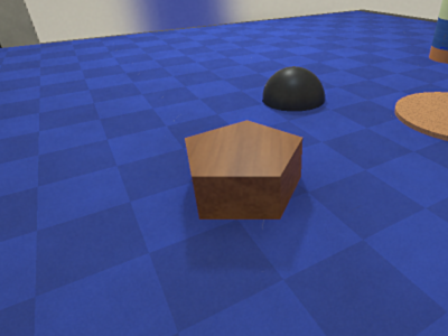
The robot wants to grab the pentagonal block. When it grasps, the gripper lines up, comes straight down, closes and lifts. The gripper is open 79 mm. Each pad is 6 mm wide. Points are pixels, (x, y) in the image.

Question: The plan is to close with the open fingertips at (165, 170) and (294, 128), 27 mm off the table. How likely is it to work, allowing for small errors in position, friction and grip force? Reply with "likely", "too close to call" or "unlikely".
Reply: too close to call
